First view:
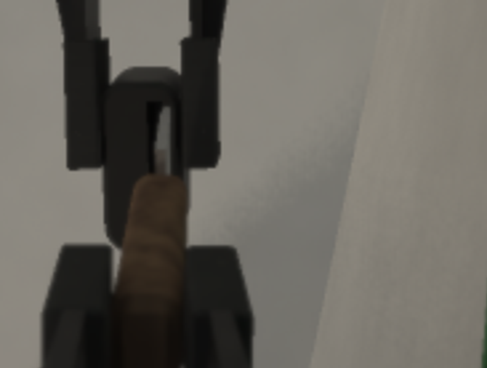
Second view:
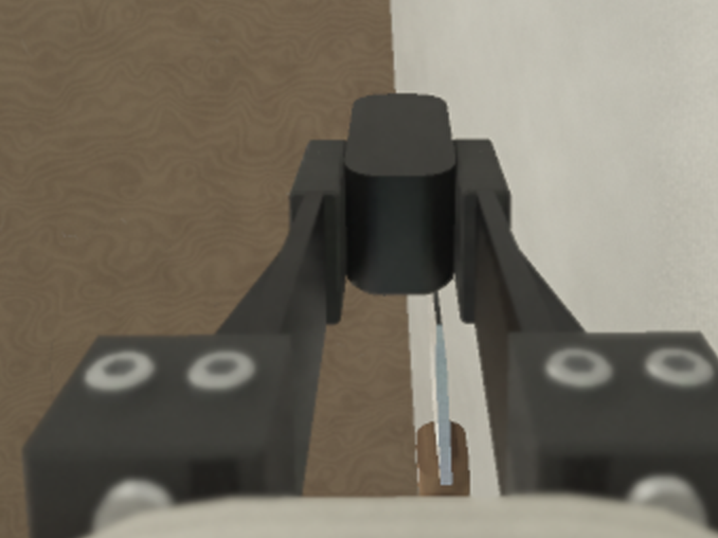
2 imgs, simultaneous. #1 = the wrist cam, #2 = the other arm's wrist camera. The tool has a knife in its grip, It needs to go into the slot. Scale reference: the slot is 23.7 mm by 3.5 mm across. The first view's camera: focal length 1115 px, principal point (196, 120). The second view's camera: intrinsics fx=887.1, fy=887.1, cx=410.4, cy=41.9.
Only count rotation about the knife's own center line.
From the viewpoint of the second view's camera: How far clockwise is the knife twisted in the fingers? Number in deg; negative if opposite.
1.4
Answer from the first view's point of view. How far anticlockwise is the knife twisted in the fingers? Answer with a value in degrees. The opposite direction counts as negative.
1.4
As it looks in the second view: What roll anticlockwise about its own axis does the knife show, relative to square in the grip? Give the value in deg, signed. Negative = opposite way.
-1.4
